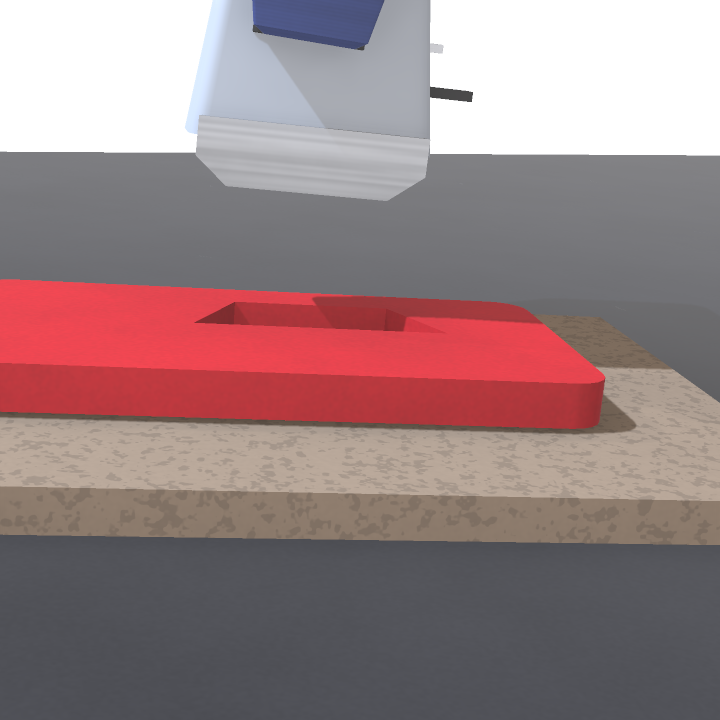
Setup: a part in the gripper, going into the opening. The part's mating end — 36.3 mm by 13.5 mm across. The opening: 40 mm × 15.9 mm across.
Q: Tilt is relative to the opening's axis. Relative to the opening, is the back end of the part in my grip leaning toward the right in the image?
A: Yes
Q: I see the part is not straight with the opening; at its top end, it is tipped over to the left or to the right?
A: It is tipped to the right.
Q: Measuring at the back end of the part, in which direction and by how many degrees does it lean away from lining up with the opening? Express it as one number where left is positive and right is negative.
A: -2°
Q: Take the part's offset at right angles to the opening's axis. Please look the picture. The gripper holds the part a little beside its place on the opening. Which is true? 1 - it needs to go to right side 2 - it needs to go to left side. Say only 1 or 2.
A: 1
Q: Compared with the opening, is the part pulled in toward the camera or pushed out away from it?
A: Pushed out
